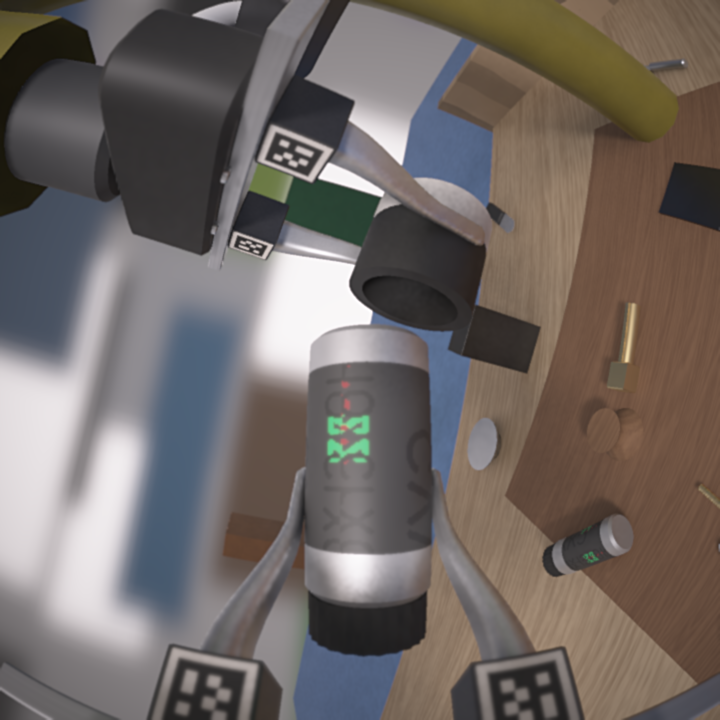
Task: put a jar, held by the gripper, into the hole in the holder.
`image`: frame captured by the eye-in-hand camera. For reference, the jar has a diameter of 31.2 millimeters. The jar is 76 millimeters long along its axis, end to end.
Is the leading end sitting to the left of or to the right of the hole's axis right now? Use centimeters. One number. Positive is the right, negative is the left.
-0.7

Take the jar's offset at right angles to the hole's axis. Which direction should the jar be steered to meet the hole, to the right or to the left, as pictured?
It should be steered to the right.

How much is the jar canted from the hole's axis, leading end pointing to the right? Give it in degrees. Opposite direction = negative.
-18

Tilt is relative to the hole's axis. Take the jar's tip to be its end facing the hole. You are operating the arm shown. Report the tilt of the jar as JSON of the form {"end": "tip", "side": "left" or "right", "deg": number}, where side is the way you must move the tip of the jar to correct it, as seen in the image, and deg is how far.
{"end": "tip", "side": "right", "deg": 18}

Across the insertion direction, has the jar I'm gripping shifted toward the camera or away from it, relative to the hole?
It has shifted toward the camera.

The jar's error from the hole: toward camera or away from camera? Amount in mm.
Toward camera, 19 mm.

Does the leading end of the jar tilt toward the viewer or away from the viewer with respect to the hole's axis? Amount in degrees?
away, 2°

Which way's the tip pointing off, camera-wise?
Away from the camera.

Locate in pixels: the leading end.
(369, 342)

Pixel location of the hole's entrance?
(409, 302)

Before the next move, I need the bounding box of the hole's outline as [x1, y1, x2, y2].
[361, 275, 457, 325]

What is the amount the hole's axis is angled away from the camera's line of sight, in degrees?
66°

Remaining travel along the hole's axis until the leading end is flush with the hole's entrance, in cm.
2.3 cm

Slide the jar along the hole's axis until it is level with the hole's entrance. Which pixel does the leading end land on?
(394, 269)
